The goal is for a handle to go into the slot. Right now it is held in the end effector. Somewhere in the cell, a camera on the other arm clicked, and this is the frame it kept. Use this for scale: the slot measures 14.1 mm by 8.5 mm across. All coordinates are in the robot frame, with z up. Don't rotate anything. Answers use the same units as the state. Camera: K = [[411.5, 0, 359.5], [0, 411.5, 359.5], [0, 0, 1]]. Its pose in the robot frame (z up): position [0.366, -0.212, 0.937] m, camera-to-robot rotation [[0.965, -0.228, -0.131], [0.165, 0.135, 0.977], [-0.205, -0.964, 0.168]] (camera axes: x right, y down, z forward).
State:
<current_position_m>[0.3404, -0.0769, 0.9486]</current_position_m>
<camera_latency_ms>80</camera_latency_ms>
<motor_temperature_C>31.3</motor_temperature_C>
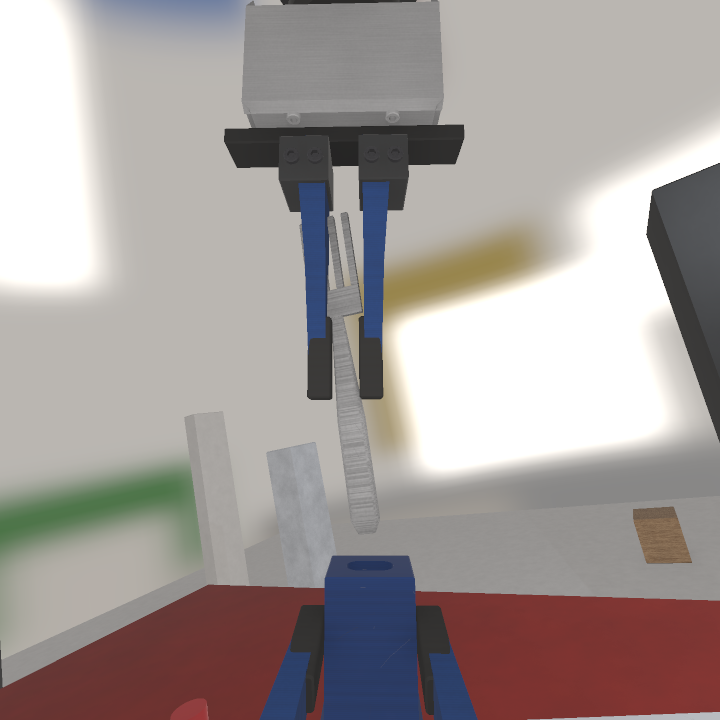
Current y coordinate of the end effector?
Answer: -0.0769
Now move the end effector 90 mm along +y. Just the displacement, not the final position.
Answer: [0.0000, 0.0900, 0.0000]
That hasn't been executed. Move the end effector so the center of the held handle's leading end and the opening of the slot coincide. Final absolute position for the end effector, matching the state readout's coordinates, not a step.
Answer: [0.3407, -0.0840, 0.9411]
